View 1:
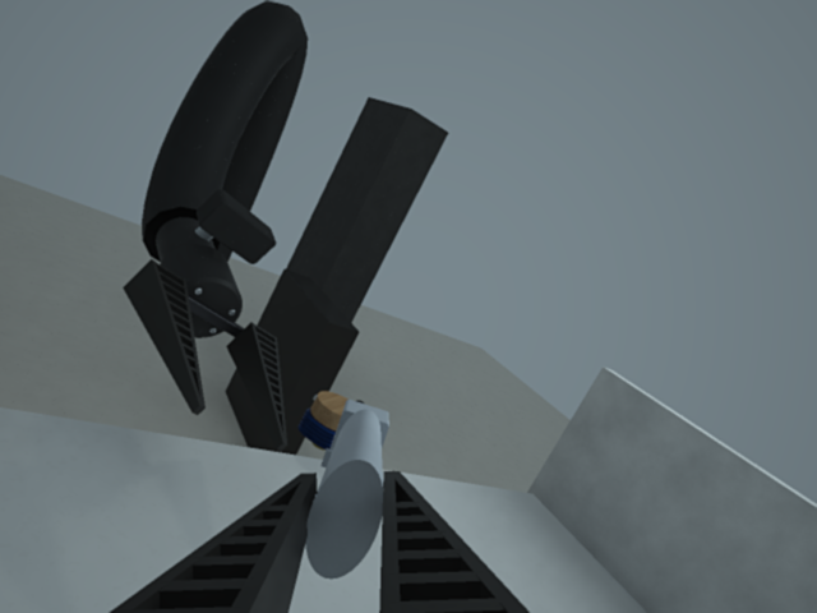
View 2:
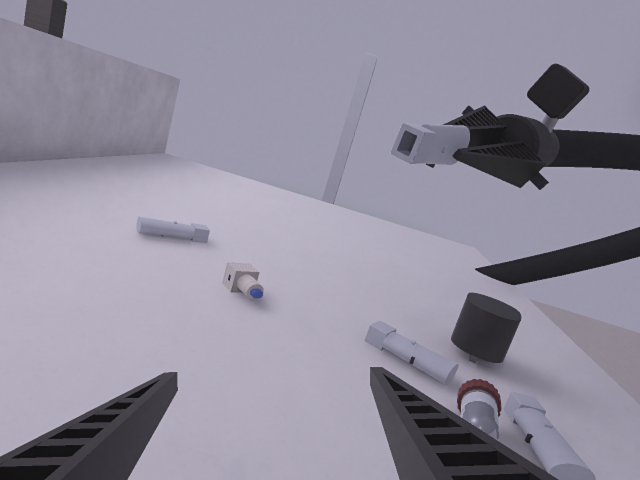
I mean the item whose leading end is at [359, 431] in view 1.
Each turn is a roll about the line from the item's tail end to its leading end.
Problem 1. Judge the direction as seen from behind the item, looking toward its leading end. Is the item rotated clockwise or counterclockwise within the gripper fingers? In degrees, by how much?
clockwise, 19 degrees
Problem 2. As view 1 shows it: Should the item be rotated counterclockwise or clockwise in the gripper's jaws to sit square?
counterclockwise
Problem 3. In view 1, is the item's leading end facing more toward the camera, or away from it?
away
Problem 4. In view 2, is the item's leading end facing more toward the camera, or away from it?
toward
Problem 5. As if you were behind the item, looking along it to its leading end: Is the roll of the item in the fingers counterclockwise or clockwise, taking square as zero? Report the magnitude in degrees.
clockwise, 19 degrees
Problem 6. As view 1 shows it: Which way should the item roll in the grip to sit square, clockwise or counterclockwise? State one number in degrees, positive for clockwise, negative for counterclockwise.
-19
